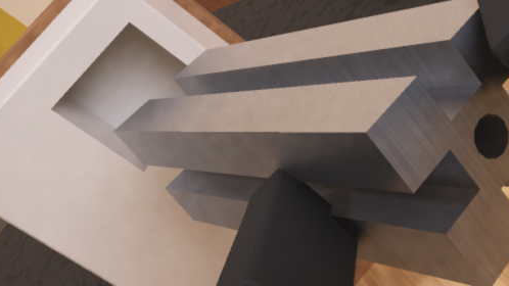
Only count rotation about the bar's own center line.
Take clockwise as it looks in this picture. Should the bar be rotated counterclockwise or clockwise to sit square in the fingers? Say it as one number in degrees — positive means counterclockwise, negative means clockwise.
+15

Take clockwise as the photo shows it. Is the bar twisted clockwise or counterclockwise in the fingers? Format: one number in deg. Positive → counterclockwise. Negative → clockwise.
-15

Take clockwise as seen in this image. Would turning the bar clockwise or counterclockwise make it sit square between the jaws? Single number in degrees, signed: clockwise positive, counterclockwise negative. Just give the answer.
-15

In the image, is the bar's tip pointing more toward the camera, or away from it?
Away

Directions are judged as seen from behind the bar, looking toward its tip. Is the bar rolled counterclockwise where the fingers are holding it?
No
